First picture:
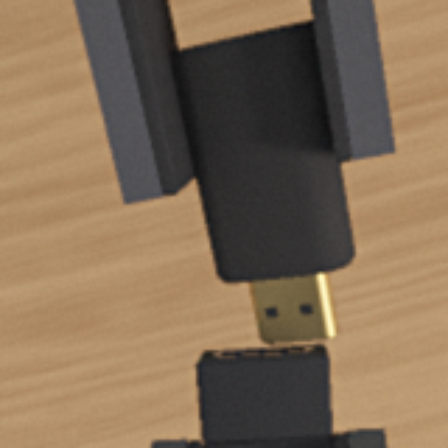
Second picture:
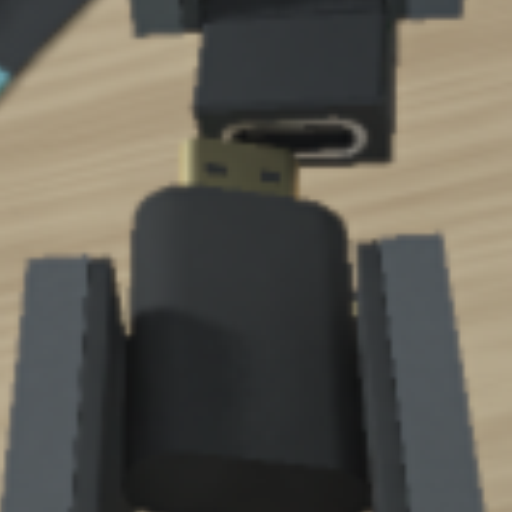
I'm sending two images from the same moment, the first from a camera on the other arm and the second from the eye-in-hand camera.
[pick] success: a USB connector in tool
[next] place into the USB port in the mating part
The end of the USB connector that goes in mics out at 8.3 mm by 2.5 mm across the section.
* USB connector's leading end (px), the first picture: [299, 338]
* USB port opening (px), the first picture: [262, 351]
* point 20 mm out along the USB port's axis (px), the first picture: [249, 146]
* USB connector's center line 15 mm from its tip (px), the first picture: [270, 189]
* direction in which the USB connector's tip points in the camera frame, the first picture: [0.20, 0.92, 0.34]
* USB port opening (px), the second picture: [293, 139]
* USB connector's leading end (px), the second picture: [238, 153]
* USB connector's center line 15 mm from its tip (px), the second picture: [242, 313]
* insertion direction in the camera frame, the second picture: [0.10, -0.81, 0.58]
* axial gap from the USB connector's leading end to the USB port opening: 1.1 mm
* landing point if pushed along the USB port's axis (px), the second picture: [239, 141]
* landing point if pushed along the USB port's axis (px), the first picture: [299, 349]

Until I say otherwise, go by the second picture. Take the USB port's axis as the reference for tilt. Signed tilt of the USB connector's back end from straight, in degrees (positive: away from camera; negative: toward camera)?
-9.9°

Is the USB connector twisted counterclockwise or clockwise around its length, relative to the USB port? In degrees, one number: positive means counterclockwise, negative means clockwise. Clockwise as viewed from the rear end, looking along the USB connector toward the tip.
-21.0

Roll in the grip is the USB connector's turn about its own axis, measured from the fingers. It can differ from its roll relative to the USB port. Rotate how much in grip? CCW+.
+15.5°

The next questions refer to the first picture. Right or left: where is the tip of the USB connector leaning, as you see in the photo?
right

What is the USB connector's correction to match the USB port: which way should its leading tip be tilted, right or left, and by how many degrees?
Left, 7.5 degrees
